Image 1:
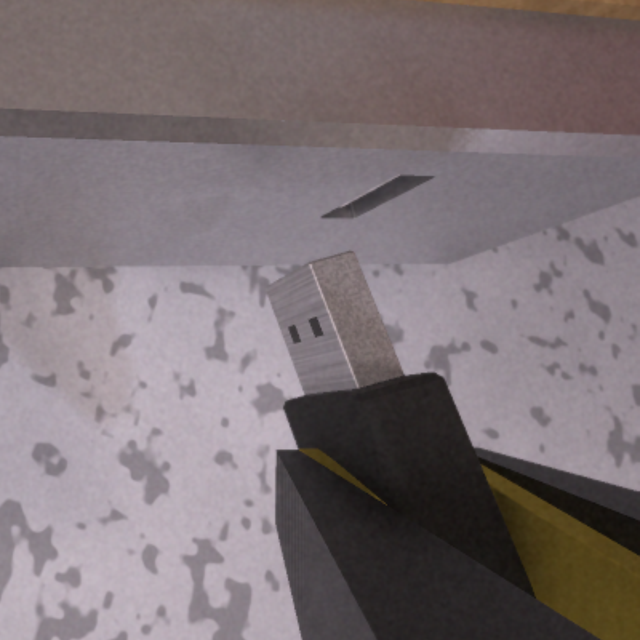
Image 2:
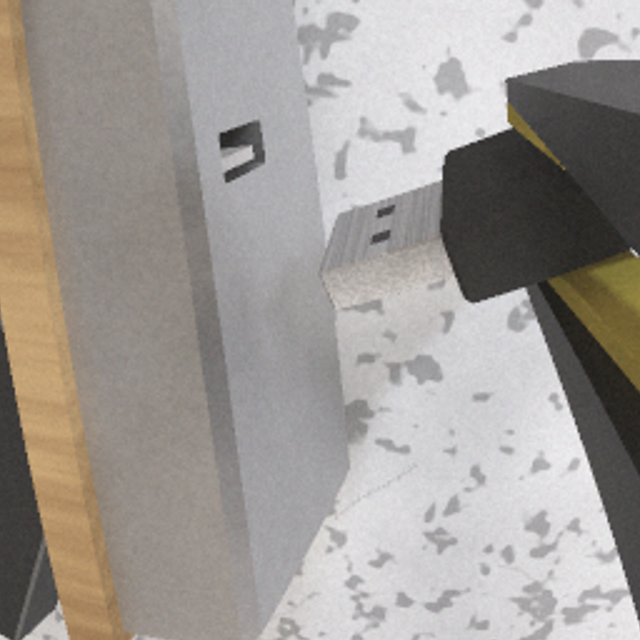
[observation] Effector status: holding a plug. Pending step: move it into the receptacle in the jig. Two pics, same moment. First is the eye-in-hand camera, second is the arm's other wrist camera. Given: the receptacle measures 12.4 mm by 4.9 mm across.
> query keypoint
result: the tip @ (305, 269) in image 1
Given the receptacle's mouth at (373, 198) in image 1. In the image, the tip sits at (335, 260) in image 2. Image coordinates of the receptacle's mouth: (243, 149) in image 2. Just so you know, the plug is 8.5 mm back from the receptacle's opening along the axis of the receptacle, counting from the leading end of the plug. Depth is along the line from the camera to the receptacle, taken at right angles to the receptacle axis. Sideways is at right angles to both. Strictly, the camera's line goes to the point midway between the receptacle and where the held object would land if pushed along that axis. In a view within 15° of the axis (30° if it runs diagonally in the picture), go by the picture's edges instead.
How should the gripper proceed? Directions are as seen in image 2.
Swing the plug's back end 11° toward the bottom of the picture, pivoting on its tip. Roll it 14° clockwise, as seen from its back end. Move the plug 12 mm toward the top of the picture. Then guide it straight in.
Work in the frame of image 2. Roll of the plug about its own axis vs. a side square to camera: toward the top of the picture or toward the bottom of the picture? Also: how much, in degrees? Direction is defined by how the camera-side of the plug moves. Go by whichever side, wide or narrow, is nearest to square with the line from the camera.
26° down
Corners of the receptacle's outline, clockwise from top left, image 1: (318, 218), (396, 175), (437, 176), (354, 218)
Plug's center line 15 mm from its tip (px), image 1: (363, 419)
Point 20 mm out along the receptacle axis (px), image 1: (417, 383)
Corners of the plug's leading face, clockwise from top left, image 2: (336, 213), (351, 249), (334, 312), (316, 272)
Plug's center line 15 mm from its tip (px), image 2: (485, 213)
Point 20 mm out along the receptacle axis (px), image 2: (442, 124)
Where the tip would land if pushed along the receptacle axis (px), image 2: (252, 265)
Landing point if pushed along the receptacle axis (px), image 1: (289, 190)
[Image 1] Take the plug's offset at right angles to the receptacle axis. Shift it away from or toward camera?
Away
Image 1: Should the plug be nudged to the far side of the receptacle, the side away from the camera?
Yes
